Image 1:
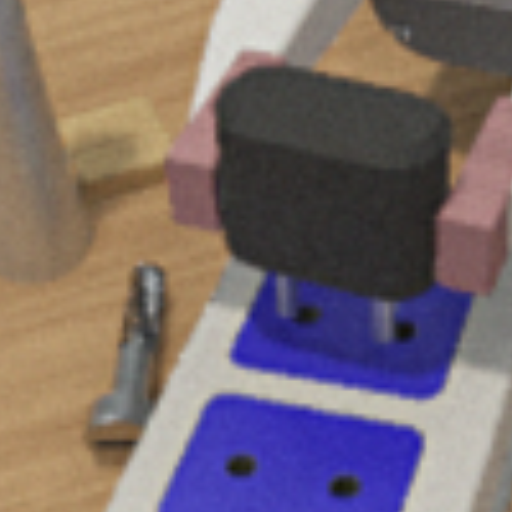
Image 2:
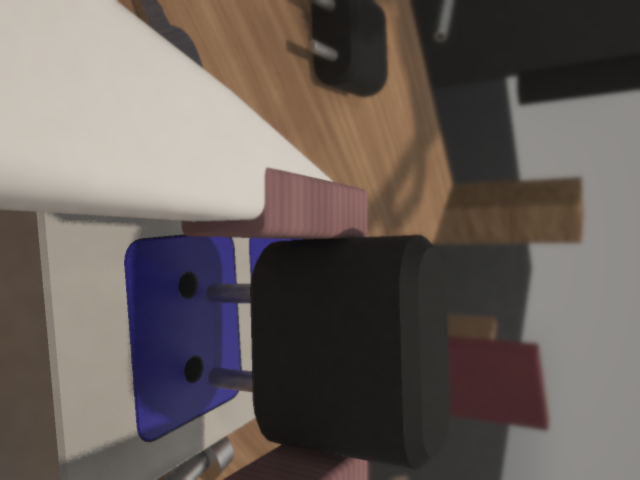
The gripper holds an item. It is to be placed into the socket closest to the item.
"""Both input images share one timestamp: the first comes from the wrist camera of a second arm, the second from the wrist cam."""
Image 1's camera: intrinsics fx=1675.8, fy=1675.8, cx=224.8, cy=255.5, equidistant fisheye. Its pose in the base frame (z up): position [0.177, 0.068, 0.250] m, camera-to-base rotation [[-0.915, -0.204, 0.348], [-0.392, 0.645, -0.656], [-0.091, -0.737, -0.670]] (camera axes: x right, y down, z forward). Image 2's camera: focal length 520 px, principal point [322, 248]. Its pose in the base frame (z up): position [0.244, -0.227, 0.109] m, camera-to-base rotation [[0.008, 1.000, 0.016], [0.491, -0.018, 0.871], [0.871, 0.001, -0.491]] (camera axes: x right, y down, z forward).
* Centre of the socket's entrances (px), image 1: [353, 322]
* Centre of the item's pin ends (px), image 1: [335, 324]
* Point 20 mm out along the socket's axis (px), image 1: [349, 244]
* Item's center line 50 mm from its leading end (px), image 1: [331, 112]
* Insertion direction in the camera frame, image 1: [0.09, 0.74, 0.67]
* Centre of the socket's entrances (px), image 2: [191, 327]
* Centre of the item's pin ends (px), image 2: [212, 334]
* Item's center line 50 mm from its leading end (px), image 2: [425, 349]
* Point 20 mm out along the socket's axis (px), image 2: [264, 334]
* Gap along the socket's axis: 2.7 mm
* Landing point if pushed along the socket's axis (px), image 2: [203, 333]
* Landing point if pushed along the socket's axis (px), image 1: [336, 334]

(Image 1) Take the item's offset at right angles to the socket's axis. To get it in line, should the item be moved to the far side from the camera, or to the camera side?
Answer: To the far side from the camera, 2.8 mm.

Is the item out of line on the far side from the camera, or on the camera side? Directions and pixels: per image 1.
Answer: On the camera side, 2.8 mm.

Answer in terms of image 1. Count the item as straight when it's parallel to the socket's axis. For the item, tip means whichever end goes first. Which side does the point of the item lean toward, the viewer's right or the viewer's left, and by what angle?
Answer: The viewer's left, 2°

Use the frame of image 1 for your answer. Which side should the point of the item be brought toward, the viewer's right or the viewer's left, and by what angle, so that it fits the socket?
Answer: The viewer's right, 2°

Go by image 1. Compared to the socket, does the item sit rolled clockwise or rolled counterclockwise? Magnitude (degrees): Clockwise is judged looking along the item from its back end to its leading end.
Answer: Clockwise, 5°

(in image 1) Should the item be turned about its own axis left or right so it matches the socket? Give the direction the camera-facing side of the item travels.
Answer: Right

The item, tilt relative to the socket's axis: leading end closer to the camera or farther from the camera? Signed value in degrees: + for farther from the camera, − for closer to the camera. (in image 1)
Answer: 0
